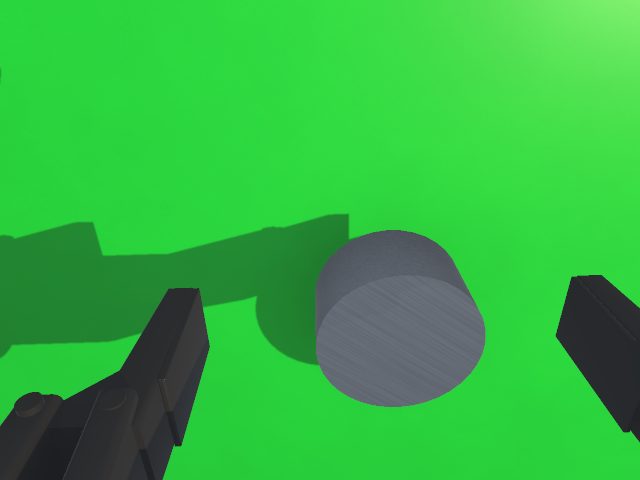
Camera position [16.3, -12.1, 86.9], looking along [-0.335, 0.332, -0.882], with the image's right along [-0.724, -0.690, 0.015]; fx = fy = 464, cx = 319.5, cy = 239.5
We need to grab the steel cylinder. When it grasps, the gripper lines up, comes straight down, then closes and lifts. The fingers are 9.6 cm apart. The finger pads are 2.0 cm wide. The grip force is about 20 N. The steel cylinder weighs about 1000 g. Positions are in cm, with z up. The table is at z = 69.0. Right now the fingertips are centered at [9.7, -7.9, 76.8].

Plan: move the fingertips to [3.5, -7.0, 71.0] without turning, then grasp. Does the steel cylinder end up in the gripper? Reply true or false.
false

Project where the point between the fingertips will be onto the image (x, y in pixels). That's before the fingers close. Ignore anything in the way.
[446, 322]
